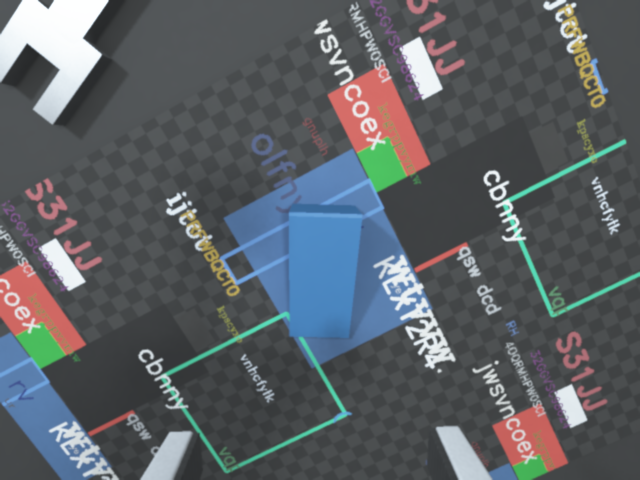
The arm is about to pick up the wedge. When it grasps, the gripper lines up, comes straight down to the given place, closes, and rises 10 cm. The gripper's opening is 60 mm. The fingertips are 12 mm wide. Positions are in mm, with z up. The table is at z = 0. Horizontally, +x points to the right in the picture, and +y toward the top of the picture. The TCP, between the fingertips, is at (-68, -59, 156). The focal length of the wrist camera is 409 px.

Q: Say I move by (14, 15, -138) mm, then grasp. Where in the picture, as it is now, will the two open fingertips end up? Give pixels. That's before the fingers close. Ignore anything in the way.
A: (285, 260) and (387, 258)

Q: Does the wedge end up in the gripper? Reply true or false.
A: true

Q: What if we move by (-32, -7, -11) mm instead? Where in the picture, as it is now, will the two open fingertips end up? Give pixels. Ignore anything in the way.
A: (104, 444) and (308, 440)

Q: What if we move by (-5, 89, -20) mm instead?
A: (182, 105) and (405, 104)
